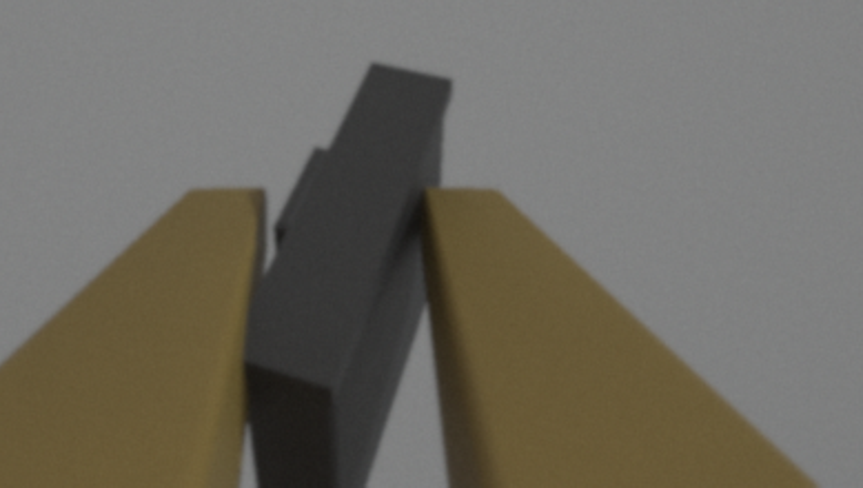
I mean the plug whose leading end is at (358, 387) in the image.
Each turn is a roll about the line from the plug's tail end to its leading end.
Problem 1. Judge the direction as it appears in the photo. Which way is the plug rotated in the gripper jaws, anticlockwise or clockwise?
Clockwise
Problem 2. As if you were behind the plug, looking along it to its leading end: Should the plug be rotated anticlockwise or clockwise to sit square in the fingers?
Anticlockwise
